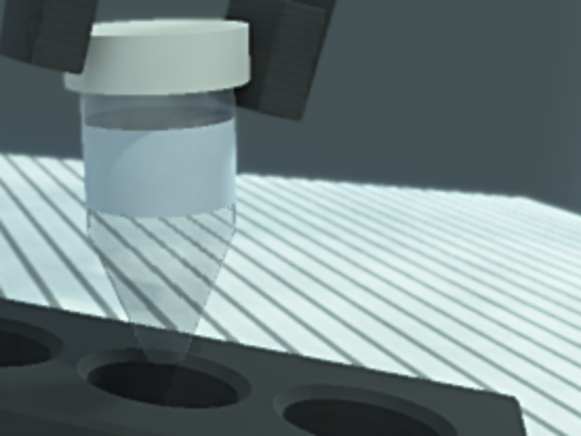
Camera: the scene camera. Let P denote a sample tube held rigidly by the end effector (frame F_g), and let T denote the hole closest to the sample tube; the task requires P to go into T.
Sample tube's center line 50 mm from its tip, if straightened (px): (202, 79)
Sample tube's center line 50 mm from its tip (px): (156, 79)
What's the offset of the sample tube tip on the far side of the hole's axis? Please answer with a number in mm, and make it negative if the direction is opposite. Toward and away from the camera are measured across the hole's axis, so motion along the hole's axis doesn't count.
0.4
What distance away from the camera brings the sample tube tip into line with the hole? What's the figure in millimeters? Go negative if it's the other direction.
-0.4
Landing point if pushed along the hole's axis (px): (163, 375)
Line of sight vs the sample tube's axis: 68.9°
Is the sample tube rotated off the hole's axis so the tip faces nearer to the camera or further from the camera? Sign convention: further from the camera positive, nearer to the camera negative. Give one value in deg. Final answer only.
4.3
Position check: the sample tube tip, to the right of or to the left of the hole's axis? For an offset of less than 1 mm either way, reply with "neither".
neither
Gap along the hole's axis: 3.3 mm
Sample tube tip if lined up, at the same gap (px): (166, 358)
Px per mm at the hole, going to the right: 5.6
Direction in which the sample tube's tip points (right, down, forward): [0.03, 0.98, 0.17]
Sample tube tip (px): (165, 357)
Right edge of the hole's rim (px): (240, 386)
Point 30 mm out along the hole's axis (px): (185, 211)
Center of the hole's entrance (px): (164, 376)
